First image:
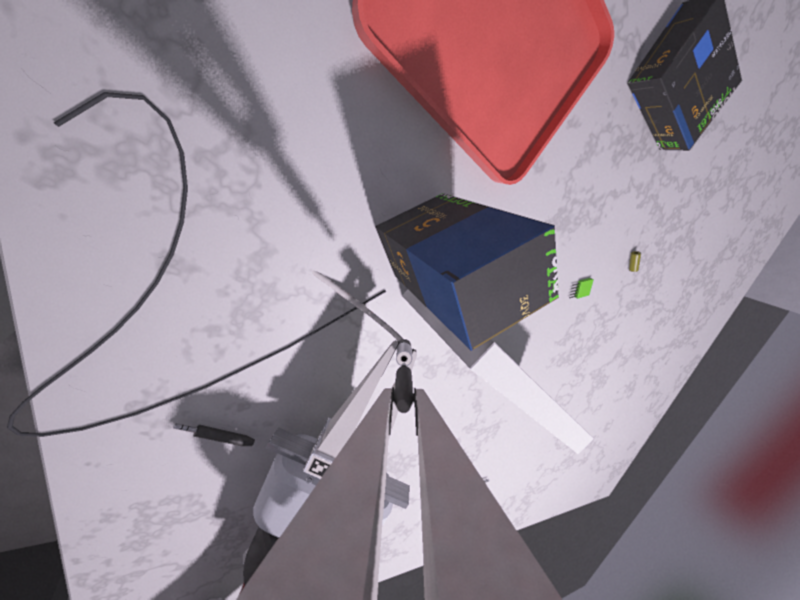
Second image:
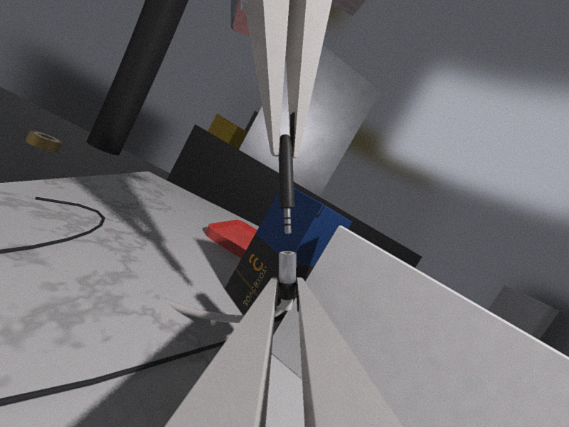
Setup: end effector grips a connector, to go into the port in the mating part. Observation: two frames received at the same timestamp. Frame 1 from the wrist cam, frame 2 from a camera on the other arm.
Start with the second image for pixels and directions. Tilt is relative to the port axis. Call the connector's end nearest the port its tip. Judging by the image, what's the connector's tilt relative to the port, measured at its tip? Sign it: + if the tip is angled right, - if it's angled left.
3°

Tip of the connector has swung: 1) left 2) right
2

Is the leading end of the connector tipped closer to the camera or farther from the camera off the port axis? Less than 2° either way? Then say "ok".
closer

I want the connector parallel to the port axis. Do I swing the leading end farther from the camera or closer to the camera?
farther
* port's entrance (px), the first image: (404, 358)
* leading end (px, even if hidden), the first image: (403, 365)
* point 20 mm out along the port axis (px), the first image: (403, 372)
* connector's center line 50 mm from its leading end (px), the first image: (403, 401)
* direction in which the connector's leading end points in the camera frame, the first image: [0.01, -0.04, 1.00]
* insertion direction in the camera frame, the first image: [0.01, -0.15, 0.99]
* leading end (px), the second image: (287, 233)
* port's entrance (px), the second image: (287, 252)
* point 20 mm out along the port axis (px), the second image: (288, 215)
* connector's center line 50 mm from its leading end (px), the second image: (285, 143)
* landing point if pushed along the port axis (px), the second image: (287, 252)
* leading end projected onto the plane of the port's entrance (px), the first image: (404, 359)

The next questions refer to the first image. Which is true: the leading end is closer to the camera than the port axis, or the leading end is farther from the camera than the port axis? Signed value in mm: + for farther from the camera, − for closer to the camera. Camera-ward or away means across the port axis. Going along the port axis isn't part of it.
0.2

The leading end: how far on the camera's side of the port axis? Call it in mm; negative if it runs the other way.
-0.2
